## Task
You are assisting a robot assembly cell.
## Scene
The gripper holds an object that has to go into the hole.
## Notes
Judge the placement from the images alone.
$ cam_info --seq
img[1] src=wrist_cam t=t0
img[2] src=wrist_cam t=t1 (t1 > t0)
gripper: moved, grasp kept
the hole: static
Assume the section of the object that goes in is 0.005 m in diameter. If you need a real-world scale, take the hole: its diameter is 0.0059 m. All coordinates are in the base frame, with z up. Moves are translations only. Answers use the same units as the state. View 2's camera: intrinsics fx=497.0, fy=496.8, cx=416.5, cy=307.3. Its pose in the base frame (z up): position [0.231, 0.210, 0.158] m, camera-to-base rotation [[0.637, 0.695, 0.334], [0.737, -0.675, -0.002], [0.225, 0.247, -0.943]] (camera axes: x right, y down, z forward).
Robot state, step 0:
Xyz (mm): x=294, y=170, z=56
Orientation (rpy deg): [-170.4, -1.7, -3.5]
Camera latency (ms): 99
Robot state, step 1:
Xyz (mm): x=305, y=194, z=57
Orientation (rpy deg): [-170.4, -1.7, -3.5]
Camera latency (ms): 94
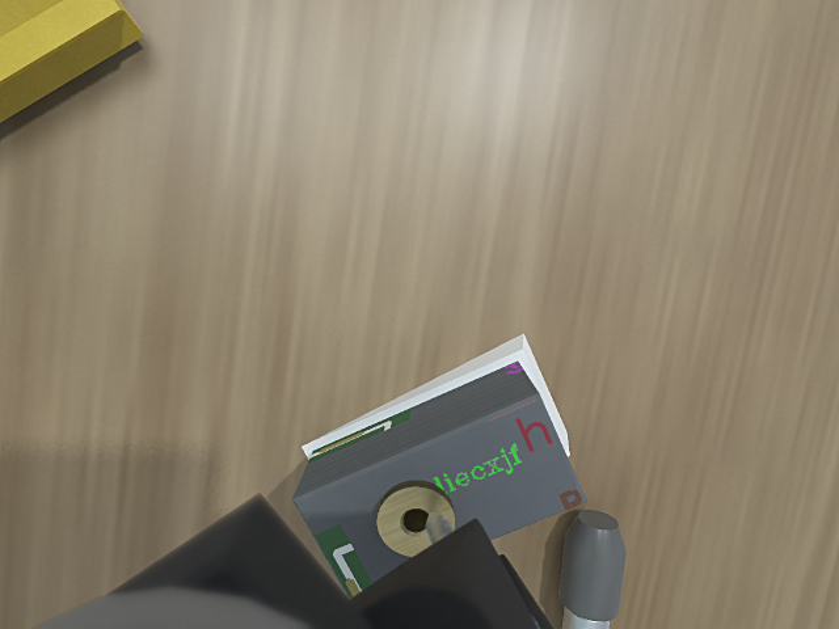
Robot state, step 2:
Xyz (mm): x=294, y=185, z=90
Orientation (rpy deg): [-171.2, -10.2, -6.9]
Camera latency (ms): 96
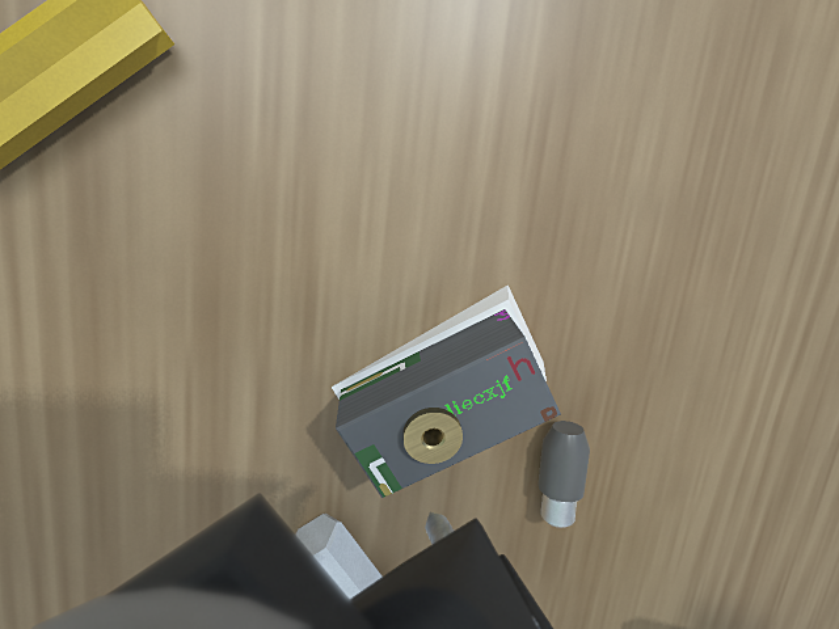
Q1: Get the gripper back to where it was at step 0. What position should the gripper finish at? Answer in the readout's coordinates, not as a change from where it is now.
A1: x=294, y=170, z=56
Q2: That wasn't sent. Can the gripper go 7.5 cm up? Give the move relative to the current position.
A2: x=0, y=0, z=75
